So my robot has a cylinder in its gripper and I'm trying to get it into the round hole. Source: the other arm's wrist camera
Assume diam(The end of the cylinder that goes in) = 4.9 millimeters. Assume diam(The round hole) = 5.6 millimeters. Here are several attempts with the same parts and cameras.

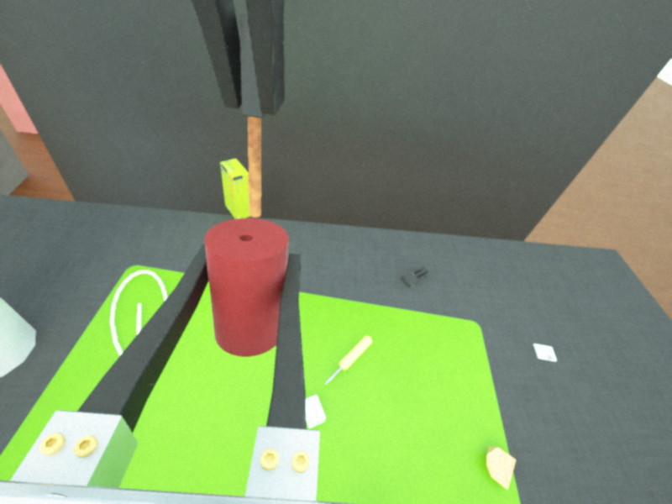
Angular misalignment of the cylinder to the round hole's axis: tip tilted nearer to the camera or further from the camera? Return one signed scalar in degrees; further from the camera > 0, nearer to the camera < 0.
0.0

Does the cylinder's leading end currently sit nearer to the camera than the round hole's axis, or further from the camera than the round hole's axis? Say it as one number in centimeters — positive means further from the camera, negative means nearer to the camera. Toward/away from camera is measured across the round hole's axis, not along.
1.00
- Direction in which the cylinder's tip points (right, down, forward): [-0.12, 0.83, 0.54]

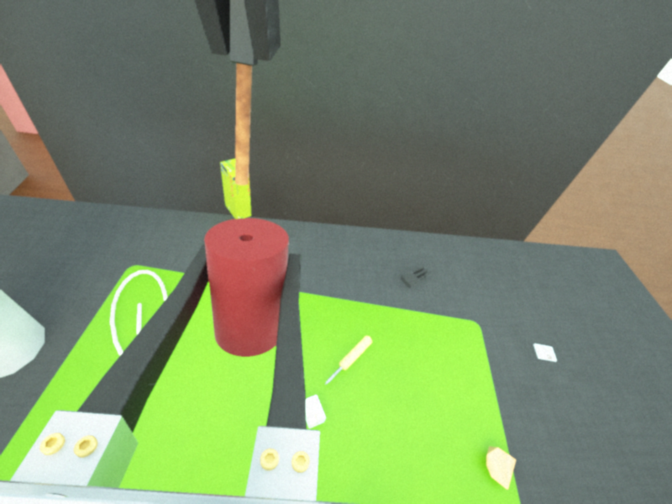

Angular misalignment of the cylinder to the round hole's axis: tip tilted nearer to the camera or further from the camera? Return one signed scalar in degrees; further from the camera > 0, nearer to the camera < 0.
-1.1

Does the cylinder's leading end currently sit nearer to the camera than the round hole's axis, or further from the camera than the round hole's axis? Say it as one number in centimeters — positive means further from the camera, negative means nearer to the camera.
0.38
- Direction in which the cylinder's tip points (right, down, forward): [-0.16, 0.84, 0.51]

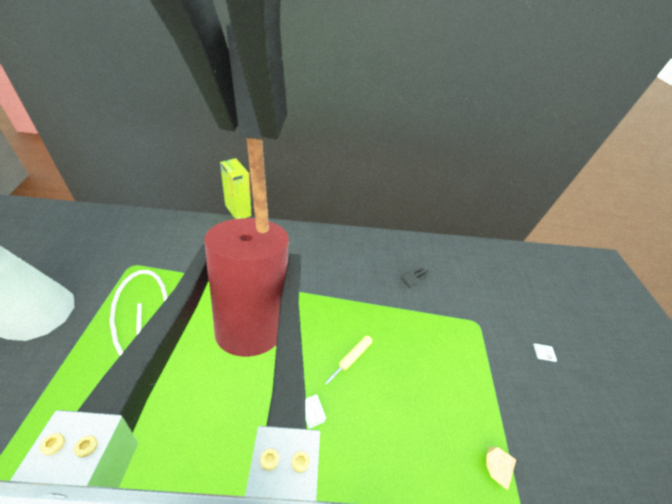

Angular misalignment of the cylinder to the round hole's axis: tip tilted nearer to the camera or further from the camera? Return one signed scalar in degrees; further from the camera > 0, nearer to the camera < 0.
12.2

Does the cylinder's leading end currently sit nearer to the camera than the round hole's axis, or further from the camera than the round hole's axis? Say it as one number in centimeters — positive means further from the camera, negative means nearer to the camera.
-0.20
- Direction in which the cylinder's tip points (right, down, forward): [-0.08, 0.70, 0.71]

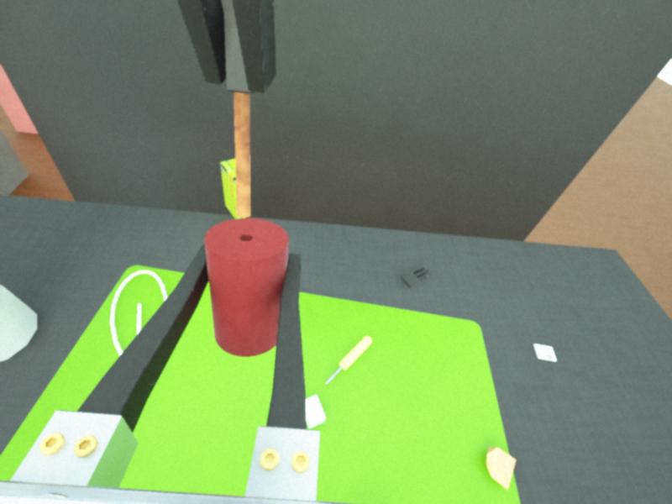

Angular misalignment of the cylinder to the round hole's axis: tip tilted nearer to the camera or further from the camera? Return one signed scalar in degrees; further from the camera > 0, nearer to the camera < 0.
-6.9

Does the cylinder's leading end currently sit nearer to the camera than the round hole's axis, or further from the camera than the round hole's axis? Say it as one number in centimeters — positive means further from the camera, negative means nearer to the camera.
-0.94
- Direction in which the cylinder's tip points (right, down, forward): [-0.10, 0.89, 0.44]

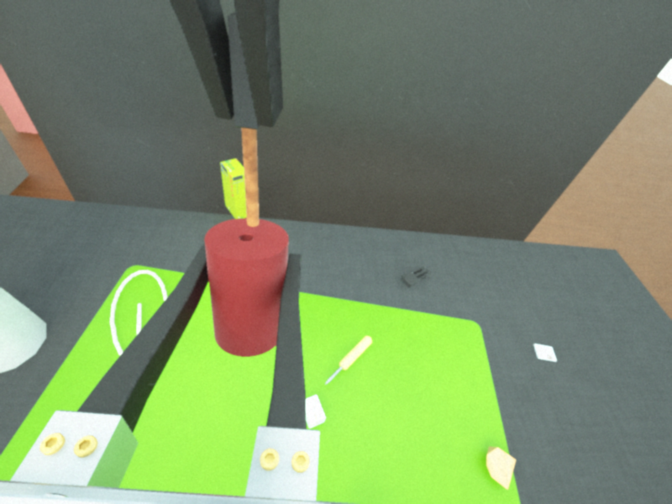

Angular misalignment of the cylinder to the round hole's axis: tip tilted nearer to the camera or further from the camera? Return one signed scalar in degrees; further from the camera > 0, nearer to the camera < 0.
8.2

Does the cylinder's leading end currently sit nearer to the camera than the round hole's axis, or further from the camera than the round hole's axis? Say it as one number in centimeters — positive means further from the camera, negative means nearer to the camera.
0.18
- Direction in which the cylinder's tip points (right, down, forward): [-0.12, 0.75, 0.65]

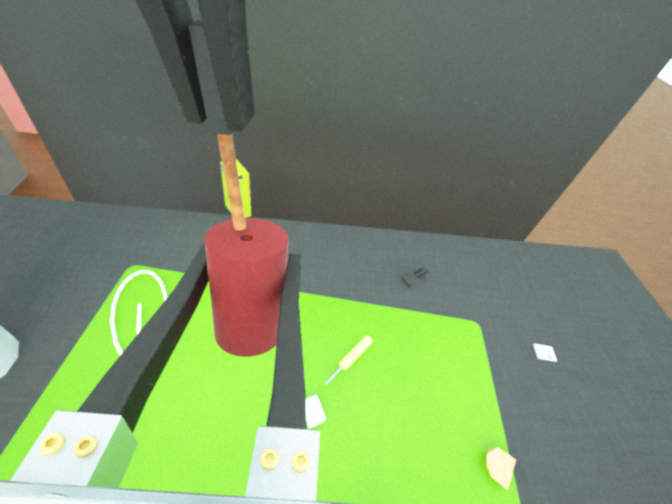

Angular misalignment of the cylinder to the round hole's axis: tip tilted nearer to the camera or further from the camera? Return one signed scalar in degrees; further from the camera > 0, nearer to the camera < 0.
7.6

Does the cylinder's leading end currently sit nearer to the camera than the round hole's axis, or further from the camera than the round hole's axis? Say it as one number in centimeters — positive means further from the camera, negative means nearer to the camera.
0.38
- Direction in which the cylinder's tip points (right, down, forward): [-0.05, 0.75, 0.66]

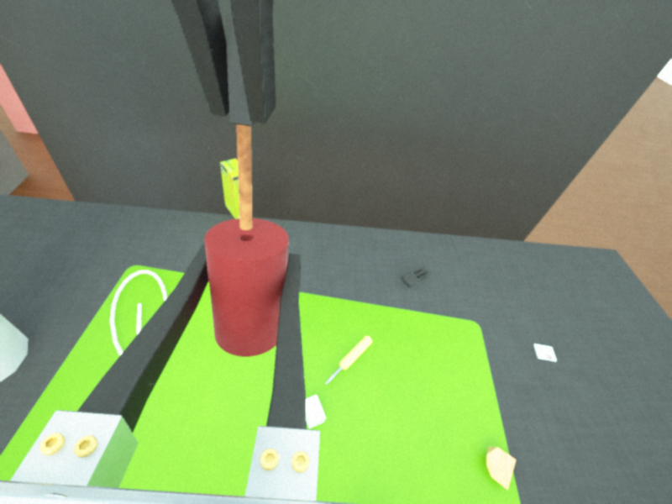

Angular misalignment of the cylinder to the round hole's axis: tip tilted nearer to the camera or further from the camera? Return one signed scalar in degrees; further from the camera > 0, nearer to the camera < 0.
0.0

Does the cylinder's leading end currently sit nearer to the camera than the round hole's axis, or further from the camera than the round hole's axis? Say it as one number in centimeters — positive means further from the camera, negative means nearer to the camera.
0.00
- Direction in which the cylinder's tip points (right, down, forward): [-0.12, 0.83, 0.54]

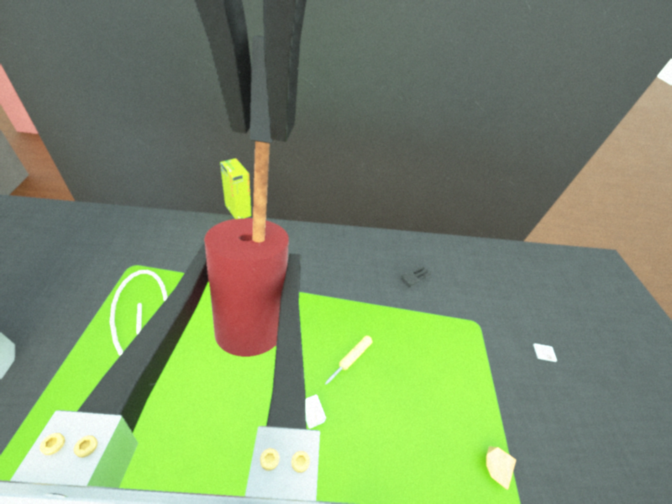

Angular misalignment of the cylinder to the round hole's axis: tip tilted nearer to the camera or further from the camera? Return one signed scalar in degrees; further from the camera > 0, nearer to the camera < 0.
0.7

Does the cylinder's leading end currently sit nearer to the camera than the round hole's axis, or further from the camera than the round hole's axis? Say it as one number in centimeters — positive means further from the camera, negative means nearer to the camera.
-0.19
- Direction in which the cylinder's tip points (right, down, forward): [-0.16, 0.83, 0.54]
